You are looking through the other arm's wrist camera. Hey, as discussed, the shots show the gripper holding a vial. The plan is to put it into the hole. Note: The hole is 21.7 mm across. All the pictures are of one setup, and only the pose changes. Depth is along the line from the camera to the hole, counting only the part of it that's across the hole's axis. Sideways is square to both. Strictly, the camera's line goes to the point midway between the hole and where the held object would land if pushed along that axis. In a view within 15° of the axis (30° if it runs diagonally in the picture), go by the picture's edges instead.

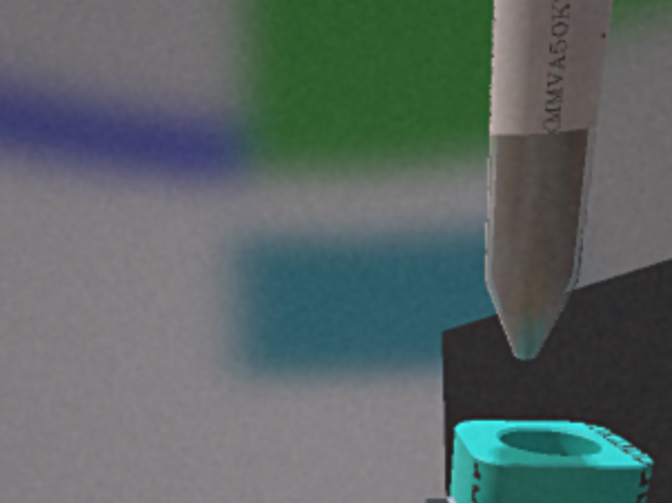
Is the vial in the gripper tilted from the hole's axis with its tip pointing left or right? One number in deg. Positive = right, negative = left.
1

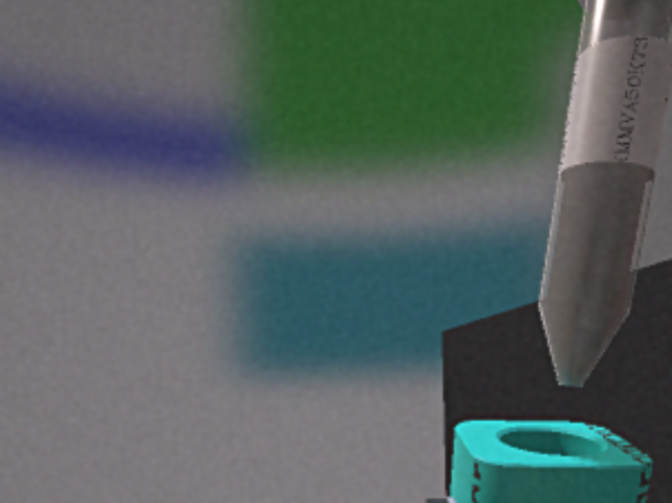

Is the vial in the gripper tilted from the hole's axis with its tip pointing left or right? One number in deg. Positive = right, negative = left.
-2

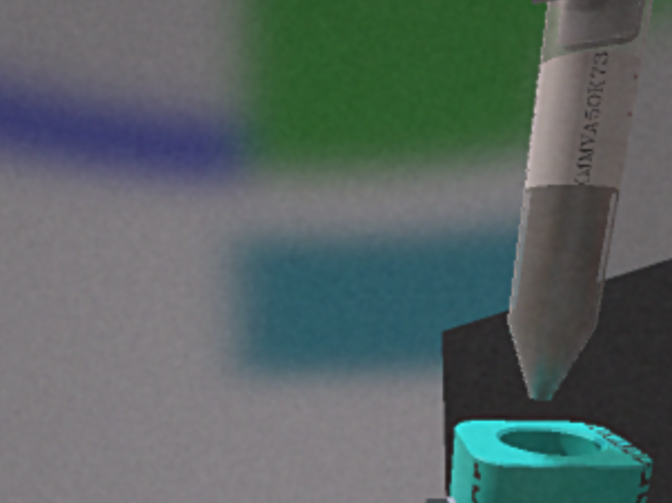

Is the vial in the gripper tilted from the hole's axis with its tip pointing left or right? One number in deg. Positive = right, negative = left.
-2

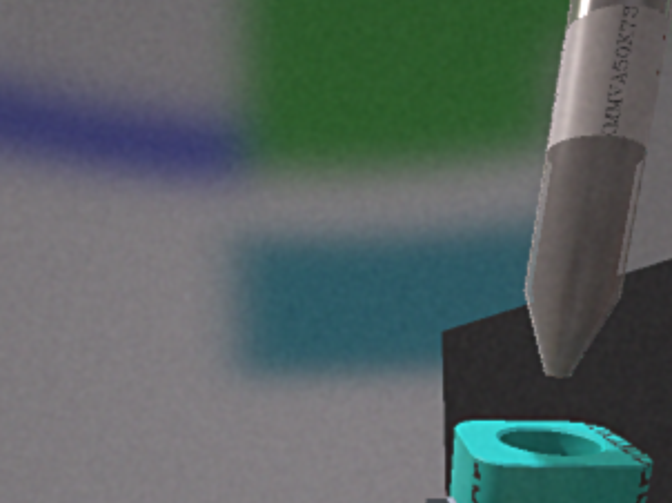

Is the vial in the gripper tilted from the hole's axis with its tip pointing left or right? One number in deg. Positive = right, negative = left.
-2

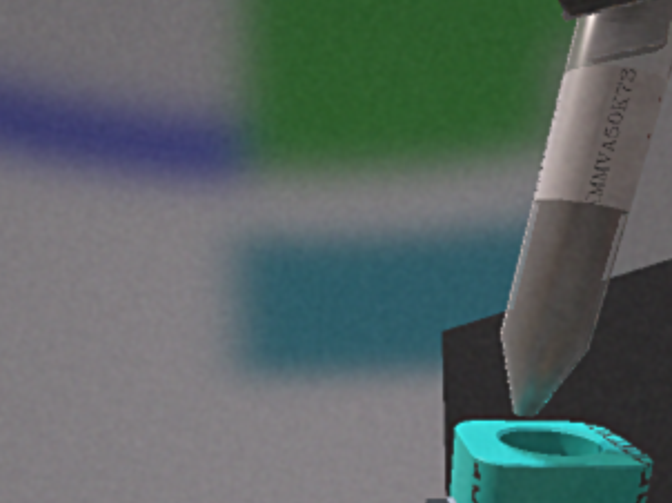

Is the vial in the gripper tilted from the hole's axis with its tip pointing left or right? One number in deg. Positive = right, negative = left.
-8
